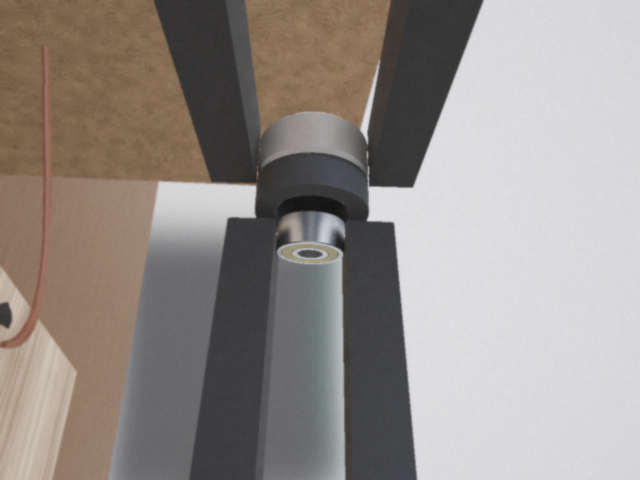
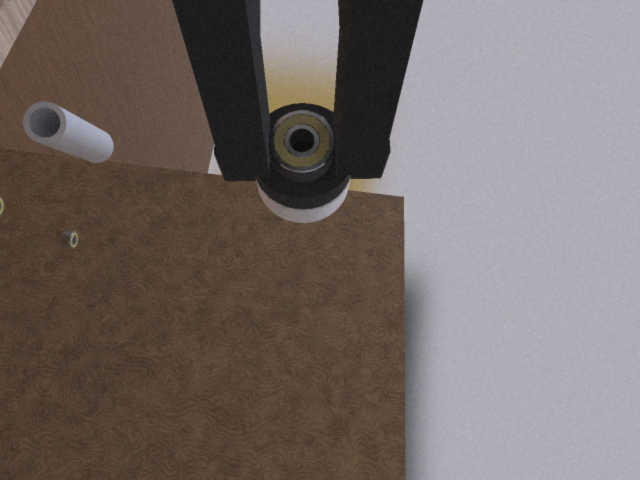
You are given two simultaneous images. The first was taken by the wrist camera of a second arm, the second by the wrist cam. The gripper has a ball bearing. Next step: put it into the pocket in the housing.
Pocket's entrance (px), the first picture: (311, 214)
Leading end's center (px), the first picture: (311, 225)
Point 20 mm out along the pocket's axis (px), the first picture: (309, 283)
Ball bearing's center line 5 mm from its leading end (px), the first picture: (310, 242)
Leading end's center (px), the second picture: (302, 152)
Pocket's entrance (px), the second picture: (302, 149)
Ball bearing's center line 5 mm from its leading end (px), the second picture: (302, 145)
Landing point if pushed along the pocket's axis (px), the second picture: (302, 155)
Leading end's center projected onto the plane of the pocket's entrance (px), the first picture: (311, 218)
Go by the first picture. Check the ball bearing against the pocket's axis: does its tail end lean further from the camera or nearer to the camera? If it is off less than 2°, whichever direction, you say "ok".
Further
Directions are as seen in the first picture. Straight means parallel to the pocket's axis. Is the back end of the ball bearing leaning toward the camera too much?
No
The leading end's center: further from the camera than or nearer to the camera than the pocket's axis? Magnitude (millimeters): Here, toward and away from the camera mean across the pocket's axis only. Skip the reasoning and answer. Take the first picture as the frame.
Further, 2.1 mm
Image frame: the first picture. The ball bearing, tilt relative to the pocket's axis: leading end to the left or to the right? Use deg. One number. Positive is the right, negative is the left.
1.0
